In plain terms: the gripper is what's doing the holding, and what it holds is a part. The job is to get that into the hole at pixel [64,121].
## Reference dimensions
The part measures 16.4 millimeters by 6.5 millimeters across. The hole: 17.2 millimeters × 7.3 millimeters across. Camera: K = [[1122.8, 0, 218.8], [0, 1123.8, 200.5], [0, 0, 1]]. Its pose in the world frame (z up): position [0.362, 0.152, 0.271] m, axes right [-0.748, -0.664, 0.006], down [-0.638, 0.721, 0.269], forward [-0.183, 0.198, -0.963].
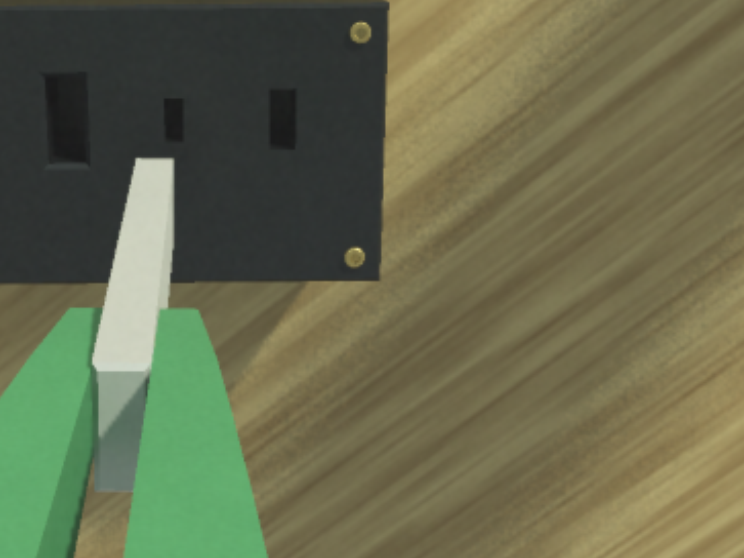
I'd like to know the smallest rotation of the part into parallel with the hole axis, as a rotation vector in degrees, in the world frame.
[2, 2, 0]

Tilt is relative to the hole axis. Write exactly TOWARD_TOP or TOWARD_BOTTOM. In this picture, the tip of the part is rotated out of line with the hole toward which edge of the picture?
TOWARD_TOP

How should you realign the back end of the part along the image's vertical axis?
Tilt it up

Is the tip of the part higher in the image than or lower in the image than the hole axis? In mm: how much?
lower, 10 mm

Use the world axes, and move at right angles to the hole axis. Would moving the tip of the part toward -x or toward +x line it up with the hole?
+x

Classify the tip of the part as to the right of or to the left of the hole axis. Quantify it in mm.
right, 18 mm

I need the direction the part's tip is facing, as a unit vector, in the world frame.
[0.04, -0.04, -1.00]
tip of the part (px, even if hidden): [155, 201]
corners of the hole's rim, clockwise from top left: [43, 77], [82, 77], [85, 164], [48, 164]
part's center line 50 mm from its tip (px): [138, 318]
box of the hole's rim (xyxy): [43, 77, 85, 164]
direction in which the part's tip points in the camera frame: [-0.01, -0.32, 0.95]

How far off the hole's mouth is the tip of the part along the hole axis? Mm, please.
Can't tell exactly when looking along the axis: about 16 to 39 mm. A look from the side would help.
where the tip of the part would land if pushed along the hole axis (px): [160, 173]
